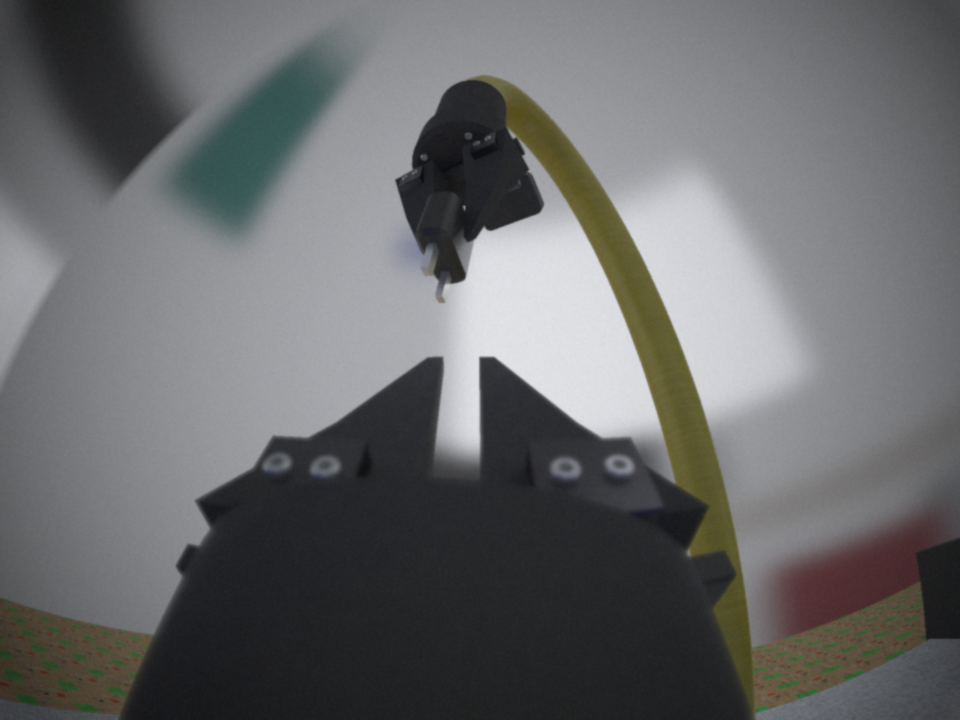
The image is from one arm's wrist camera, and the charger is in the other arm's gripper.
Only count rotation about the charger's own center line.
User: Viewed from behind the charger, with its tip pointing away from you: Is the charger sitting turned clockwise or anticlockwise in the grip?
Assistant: anticlockwise
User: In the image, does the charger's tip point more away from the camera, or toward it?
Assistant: toward
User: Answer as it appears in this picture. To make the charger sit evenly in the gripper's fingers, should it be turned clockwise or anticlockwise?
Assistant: anticlockwise
